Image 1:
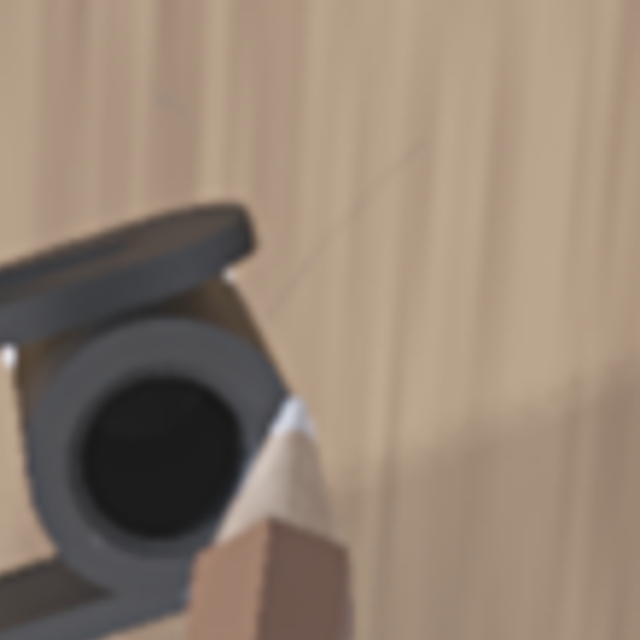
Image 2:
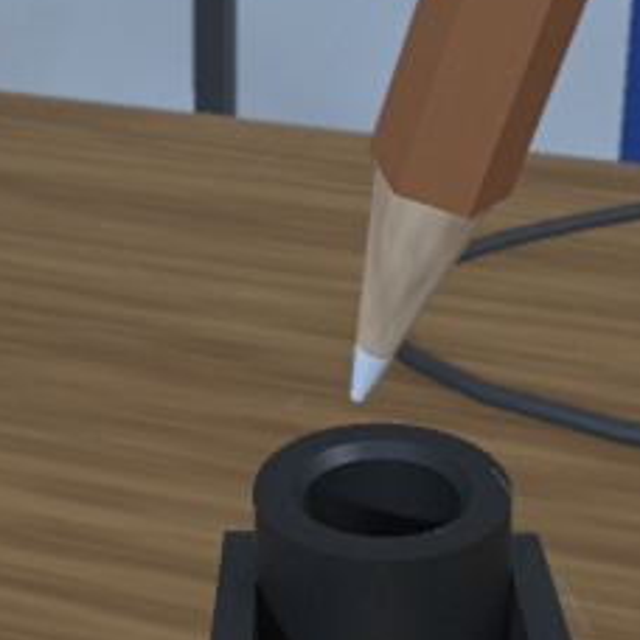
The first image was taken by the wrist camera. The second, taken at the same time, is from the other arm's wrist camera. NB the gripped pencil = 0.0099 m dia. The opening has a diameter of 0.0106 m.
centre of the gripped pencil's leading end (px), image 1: (297, 406)
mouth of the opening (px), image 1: (165, 461)
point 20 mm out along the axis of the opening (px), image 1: (189, 539)
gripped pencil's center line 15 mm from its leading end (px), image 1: (282, 539)
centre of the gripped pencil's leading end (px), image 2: (357, 396)
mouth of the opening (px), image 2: (382, 486)
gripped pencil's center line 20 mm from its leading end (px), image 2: (438, 175)
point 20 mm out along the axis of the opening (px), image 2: (382, 212)
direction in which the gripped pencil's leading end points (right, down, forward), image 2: [-0.24, 0.82, 0.52]
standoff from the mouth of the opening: 0.0022 m
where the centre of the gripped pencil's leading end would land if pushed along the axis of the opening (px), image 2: (357, 424)
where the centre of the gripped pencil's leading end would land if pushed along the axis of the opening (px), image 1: (293, 398)

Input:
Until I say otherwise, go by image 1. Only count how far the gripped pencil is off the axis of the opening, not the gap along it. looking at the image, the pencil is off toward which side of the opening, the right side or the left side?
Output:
the right side

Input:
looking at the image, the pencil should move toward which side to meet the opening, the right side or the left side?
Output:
the left side

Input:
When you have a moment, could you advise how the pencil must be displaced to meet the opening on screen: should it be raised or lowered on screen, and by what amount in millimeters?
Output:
Lowered, 4.0 mm

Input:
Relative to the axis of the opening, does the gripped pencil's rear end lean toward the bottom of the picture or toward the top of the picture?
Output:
down

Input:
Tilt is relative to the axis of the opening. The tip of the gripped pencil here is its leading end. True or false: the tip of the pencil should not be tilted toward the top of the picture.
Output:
True

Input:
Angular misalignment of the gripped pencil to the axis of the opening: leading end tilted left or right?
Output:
right

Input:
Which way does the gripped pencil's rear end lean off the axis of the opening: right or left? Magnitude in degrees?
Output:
left, 8°
